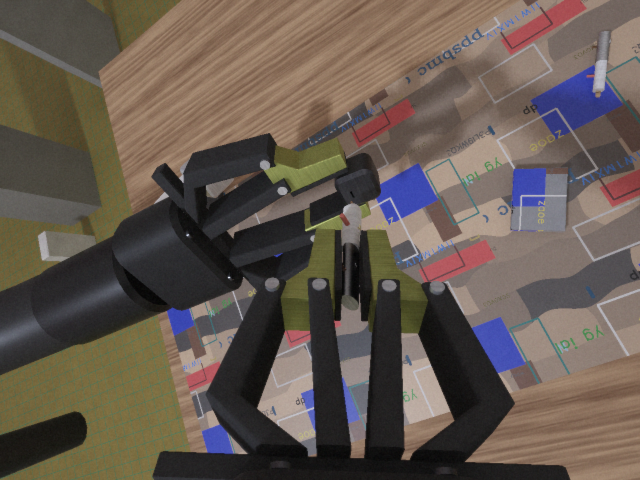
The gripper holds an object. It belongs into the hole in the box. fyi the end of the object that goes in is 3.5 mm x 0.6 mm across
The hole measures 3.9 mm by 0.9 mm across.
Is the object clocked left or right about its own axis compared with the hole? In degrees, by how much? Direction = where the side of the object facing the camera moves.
Unclear from this view: probably between 19 degrees left and 19 degrees right. I'd look again from closer, or from another side.
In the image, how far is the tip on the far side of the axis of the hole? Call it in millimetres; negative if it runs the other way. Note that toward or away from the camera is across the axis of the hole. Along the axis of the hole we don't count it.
0.0
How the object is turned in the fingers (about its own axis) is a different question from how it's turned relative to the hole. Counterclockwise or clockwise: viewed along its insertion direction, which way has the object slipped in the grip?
It has slipped counterclockwise in the grip.
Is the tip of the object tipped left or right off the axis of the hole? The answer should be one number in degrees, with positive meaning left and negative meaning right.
-3
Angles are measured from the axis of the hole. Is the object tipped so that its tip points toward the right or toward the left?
Its tip points toward the right.
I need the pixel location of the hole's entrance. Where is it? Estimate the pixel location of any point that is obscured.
(352, 194)
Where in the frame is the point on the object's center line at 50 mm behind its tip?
(350, 288)
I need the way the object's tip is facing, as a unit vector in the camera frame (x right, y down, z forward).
[0.08, -0.69, 0.72]
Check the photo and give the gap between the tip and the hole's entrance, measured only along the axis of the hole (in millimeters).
6.3 mm
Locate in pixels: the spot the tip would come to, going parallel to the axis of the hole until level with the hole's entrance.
(352, 194)
